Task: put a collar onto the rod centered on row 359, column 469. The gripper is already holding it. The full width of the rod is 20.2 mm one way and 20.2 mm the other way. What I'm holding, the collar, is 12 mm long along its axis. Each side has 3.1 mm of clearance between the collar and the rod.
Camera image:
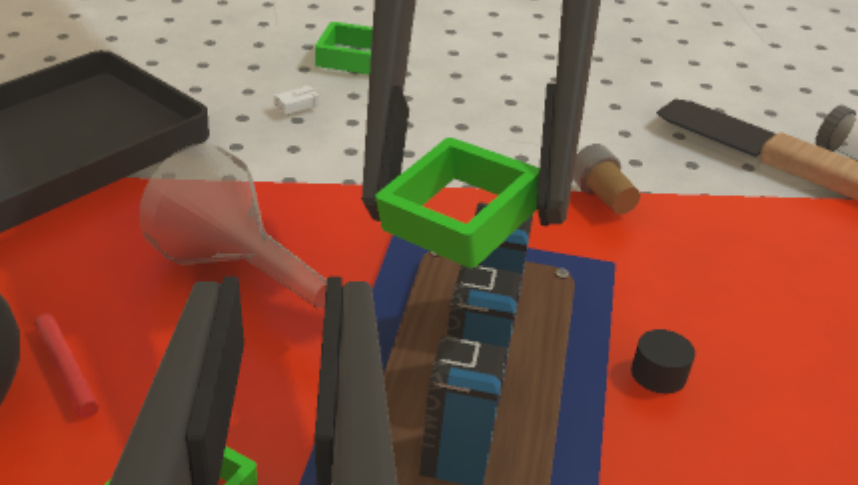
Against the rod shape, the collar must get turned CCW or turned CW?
CCW
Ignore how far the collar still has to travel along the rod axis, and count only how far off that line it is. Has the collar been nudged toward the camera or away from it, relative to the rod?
Away from it
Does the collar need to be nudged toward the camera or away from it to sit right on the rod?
Toward it
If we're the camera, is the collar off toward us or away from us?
away from us
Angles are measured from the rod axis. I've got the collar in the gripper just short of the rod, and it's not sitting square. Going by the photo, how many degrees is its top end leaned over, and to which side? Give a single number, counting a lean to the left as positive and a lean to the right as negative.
11°
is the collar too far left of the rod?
yes
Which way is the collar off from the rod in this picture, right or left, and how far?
Left, 7 mm
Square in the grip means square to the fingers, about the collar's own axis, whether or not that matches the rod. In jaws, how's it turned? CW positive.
+29°
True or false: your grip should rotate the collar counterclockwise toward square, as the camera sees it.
True
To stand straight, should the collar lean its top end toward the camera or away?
away
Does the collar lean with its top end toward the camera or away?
toward
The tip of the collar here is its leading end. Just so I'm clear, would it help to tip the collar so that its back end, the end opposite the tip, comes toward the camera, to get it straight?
No
